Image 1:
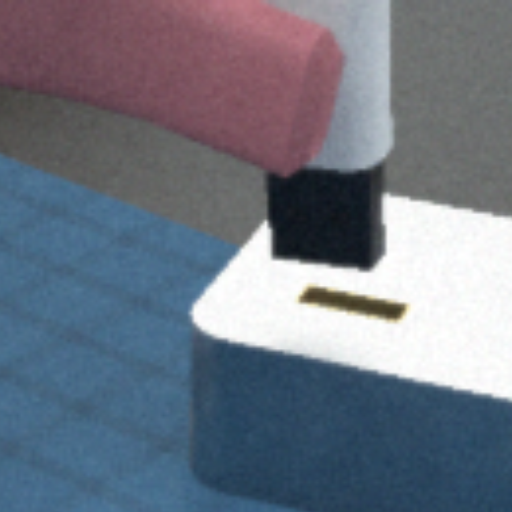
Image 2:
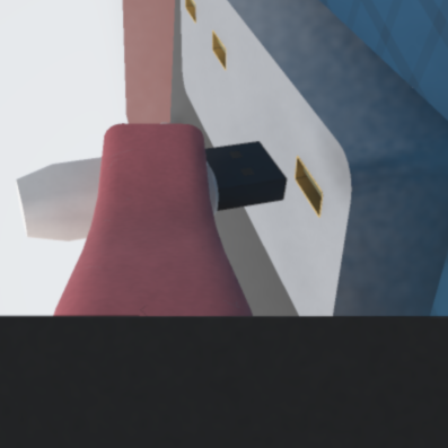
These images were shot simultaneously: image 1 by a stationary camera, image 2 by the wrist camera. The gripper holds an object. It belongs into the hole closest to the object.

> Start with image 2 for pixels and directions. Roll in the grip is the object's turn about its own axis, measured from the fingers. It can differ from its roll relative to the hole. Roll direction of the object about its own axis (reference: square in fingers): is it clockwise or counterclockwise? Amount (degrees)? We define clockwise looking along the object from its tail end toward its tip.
0.0°

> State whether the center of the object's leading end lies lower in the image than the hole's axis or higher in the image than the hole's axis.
higher

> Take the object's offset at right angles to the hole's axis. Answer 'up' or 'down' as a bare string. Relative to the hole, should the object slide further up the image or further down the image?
down

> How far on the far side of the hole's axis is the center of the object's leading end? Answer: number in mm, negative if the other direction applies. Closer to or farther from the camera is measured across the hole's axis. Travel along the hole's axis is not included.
-4.5

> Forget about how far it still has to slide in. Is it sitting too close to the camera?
Yes

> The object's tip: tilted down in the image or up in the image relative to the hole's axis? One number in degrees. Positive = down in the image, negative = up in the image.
-0.5

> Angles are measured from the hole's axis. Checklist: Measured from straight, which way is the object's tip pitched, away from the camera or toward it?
The tip is pitched 5.5° away from the camera.
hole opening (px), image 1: (353, 303)
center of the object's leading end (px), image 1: (327, 257)
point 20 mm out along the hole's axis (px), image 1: (365, 130)
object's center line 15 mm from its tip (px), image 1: (323, 123)
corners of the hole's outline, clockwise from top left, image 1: (309, 284), (410, 305), (398, 323), (295, 302)
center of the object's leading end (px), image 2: (271, 169)
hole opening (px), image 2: (308, 185)
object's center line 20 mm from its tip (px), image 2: (157, 187)
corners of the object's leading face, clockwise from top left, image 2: (259, 139), (288, 178), (284, 200), (257, 162)
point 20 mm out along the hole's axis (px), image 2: (198, 202)
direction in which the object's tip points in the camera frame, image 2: [0.96, -0.17, 0.24]
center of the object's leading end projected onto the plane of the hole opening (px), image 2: (314, 163)
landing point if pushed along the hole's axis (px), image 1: (323, 321)

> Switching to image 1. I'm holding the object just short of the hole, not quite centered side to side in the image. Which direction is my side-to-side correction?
Rightward.

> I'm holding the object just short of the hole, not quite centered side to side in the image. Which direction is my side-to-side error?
Leftward.
